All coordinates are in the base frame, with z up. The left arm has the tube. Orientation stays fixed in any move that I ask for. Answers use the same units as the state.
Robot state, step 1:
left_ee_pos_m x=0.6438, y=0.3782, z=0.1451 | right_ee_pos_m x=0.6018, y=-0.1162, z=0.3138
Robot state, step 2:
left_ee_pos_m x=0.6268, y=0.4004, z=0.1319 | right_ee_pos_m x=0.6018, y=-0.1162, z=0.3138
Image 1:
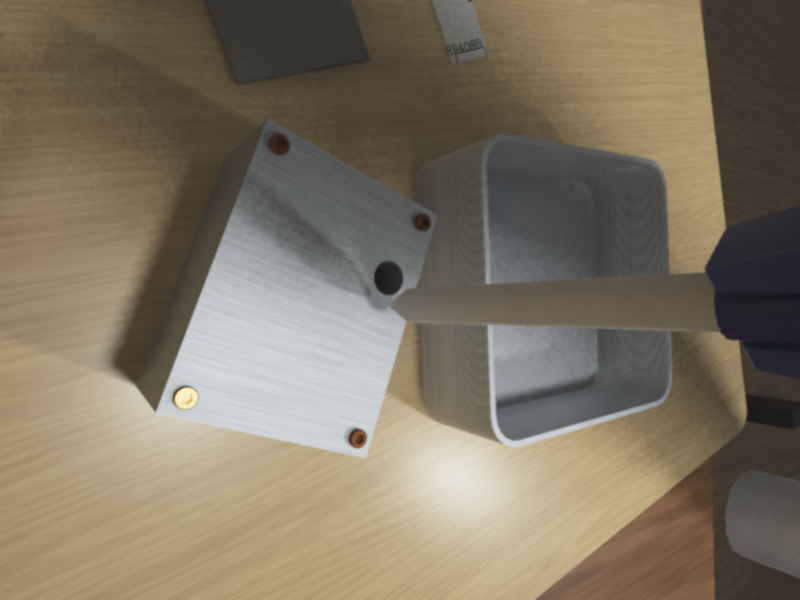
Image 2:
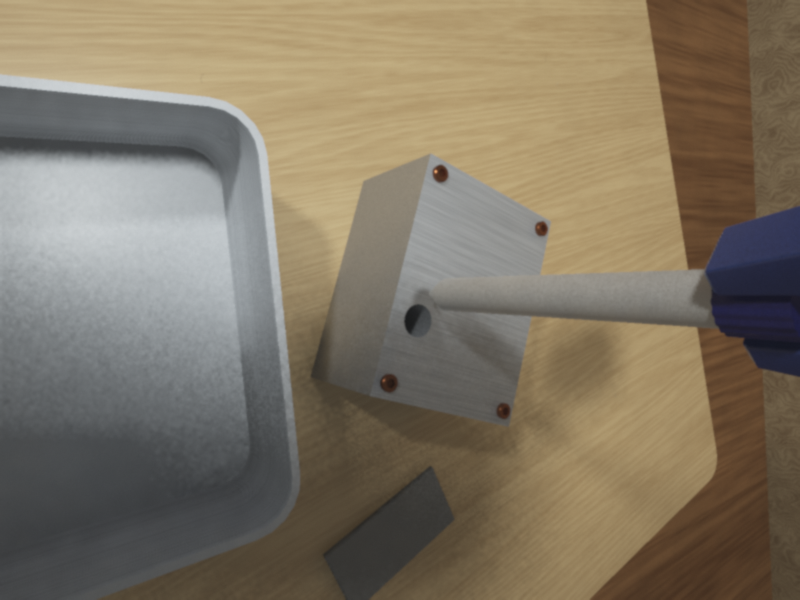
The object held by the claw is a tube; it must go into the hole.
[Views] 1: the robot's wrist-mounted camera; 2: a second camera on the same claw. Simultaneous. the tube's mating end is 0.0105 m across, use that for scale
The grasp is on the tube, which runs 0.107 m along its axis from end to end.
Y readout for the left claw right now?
0.4004
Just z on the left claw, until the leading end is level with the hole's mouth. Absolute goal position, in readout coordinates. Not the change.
x=0.6268, y=0.4004, z=0.1258
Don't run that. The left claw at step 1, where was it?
x=0.6438, y=0.3782, z=0.1451
